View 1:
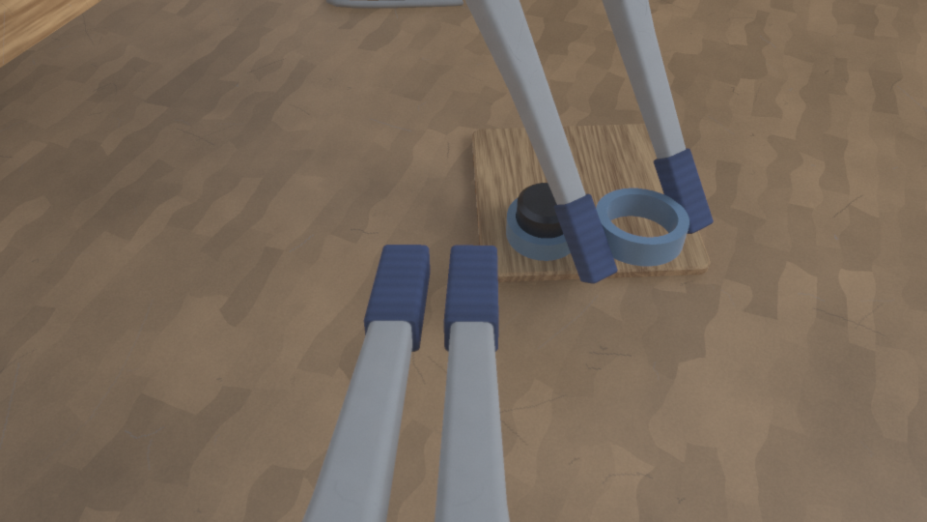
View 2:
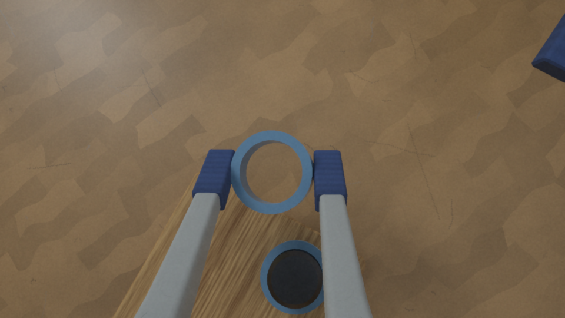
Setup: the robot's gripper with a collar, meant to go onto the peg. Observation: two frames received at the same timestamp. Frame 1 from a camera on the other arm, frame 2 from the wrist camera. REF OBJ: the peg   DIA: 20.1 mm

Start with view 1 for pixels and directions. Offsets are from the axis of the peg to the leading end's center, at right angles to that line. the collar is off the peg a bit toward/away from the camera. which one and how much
toward, 21.6 mm
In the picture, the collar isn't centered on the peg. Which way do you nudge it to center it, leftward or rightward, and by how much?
Leftward, 30.3 mm
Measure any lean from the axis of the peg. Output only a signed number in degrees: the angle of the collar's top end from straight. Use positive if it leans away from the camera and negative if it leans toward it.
8
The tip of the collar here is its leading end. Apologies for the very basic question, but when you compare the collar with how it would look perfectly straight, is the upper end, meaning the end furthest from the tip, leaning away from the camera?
Yes
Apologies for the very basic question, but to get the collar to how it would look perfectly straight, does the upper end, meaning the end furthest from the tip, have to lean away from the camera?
No
